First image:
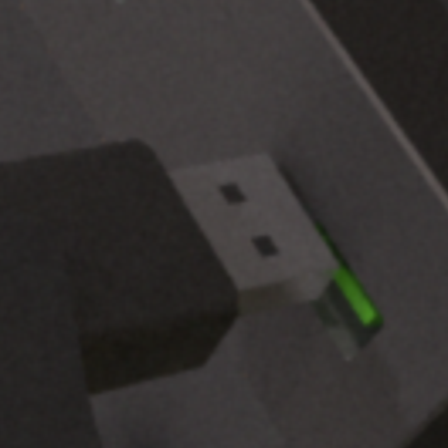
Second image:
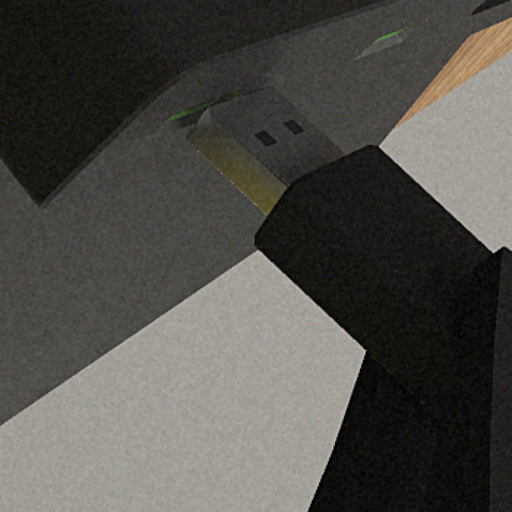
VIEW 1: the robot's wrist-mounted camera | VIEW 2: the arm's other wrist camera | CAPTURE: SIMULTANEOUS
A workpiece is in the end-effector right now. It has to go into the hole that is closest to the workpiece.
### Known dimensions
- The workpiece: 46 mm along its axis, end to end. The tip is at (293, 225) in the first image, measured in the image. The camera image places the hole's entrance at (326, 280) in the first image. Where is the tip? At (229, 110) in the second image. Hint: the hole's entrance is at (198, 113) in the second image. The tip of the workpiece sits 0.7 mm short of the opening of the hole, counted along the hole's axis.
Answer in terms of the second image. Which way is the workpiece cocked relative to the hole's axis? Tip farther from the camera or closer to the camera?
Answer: Farther

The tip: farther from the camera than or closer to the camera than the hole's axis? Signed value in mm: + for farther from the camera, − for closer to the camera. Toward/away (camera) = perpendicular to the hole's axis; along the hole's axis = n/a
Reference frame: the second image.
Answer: 4.6

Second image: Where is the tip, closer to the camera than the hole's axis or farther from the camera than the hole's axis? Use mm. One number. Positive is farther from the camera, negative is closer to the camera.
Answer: 4.6

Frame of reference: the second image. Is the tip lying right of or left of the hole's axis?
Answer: Right

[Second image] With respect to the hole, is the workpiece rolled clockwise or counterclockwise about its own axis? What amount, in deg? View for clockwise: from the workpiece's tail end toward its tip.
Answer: 1° clockwise

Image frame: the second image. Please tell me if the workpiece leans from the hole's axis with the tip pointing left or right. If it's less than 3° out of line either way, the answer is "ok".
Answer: Left

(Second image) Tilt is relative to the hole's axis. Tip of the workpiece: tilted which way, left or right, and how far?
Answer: 10° to the left
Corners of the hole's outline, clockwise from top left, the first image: (305, 199), (387, 322), (348, 363), (269, 240)
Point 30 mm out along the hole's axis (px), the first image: (40, 297)
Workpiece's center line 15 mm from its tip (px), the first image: (141, 258)
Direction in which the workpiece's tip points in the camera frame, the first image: [0.83, -0.18, 0.52]
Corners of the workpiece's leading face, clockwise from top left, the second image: (204, 106), (271, 83), (252, 114), (183, 139)
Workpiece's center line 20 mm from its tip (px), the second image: (371, 243)
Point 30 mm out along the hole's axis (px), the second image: (381, 356)
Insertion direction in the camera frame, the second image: [-0.59, -0.80, -0.08]
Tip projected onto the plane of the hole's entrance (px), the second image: (225, 105)
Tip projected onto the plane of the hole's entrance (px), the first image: (298, 224)
